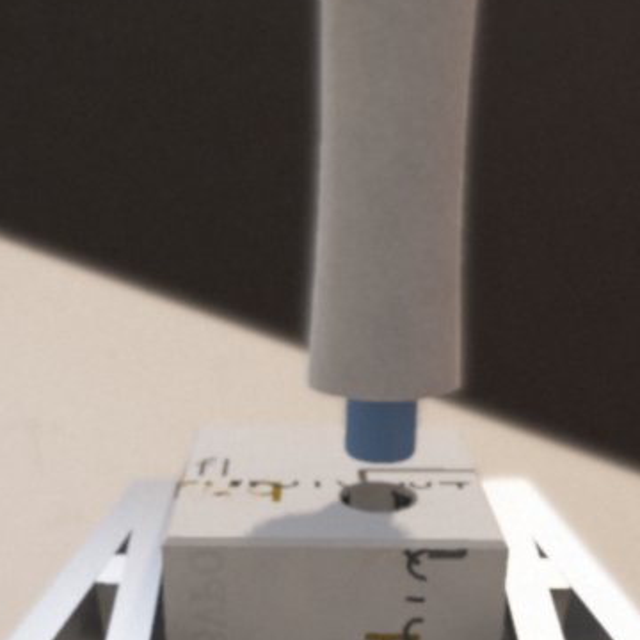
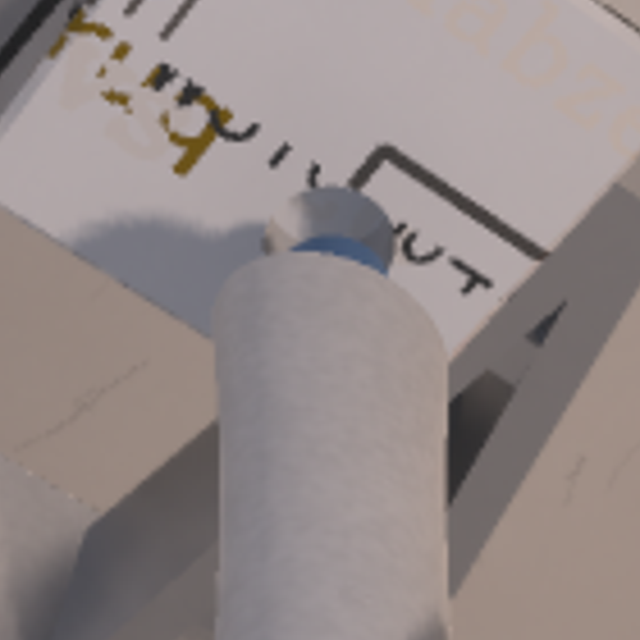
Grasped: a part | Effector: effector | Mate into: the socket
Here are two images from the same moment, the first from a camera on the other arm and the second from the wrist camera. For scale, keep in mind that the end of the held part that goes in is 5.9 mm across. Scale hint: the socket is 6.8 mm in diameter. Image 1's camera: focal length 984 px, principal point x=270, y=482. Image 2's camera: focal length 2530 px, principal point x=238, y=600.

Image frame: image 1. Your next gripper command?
It's lined up and straight, so push it straight in.
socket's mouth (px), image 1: x=377, y=496
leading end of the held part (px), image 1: x=379, y=451
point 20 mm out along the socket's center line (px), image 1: x=387, y=257
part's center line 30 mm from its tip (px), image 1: x=396, y=57
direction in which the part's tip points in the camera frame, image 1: [0.00, 0.92, 0.39]
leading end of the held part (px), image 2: x=330, y=285
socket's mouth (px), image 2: x=329, y=245
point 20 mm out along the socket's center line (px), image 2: x=333, y=464
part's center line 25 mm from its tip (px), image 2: x=334, y=585
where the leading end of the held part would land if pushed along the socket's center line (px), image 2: x=329, y=245
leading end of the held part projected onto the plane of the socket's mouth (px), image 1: x=377, y=496
